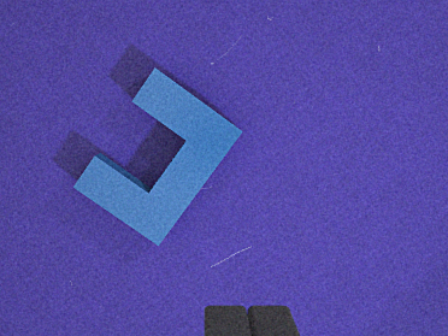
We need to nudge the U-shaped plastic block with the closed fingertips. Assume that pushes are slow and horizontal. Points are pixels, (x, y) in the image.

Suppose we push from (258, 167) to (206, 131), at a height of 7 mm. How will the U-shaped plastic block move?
It slides, and turns counterclockwise by about 25° (seen from above).
